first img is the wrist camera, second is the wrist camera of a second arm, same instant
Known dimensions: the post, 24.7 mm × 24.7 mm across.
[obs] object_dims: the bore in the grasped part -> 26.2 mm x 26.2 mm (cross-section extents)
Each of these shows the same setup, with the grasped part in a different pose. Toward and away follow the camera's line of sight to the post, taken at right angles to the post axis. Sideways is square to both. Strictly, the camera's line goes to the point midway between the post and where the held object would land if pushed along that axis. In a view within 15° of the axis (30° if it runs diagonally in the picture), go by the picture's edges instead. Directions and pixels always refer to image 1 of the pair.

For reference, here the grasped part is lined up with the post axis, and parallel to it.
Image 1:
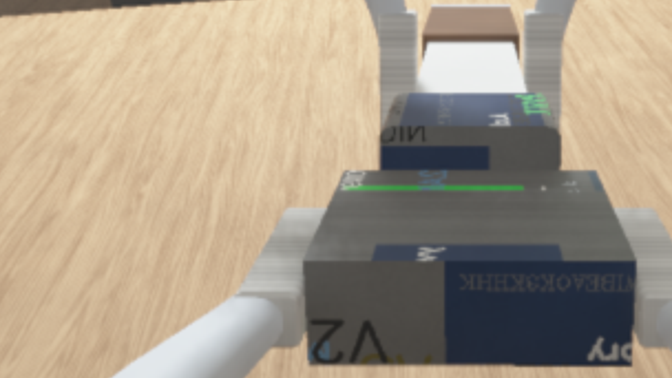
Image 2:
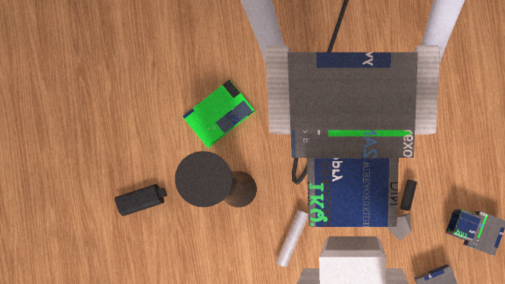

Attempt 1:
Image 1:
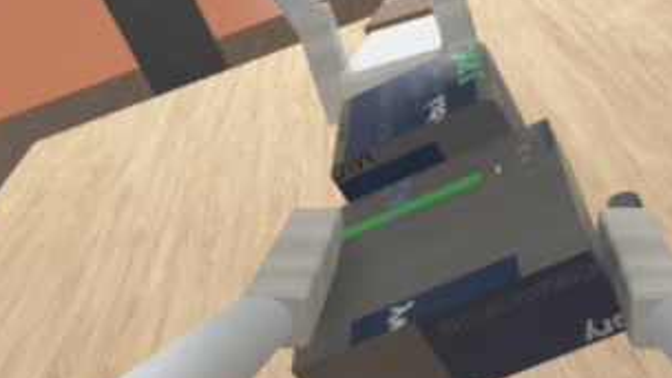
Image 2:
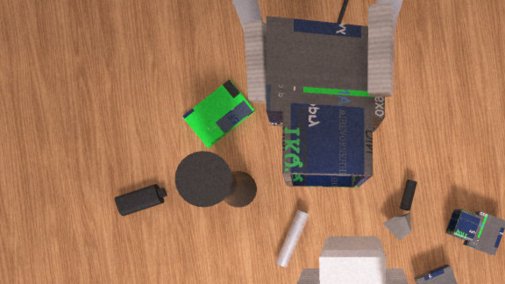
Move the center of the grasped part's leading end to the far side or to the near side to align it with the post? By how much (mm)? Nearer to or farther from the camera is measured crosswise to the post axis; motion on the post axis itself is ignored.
5 mm to the far side

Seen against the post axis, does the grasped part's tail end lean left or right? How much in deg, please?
7.0° right
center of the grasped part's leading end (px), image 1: (443, 133)
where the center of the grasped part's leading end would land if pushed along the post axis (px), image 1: (447, 102)

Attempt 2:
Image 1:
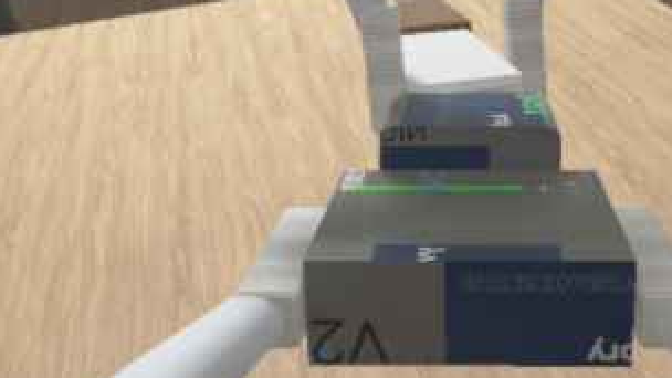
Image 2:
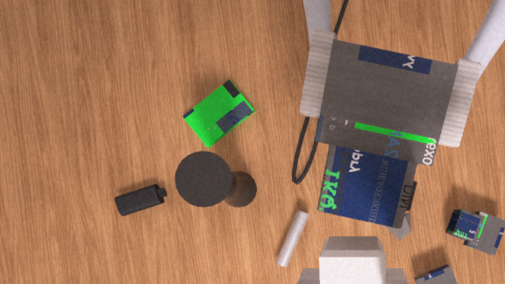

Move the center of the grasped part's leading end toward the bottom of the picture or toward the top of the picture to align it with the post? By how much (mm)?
3 mm up

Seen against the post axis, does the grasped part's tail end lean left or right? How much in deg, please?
11.9° left
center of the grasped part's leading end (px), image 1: (470, 167)
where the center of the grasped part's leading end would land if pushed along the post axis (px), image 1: (459, 149)

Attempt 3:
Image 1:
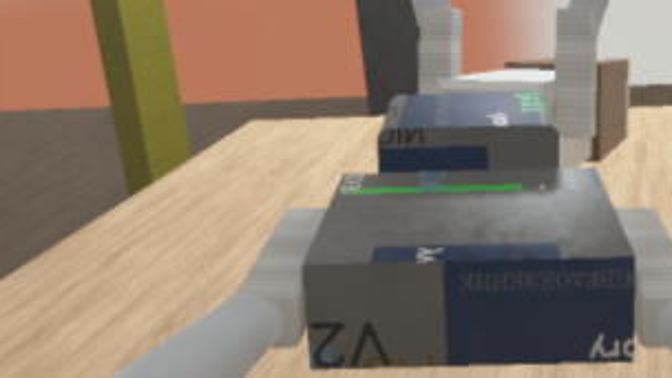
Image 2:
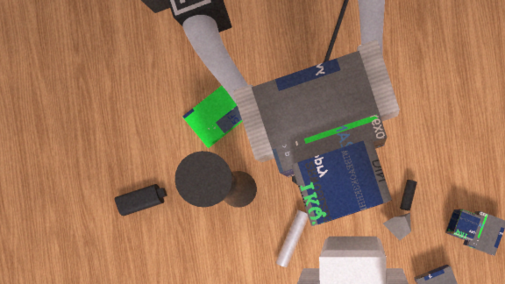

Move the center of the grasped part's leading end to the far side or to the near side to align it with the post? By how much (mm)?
2 mm to the near side

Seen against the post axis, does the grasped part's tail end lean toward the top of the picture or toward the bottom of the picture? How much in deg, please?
17.0° down
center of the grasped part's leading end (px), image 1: (470, 167)
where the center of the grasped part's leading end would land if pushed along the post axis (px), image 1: (486, 159)
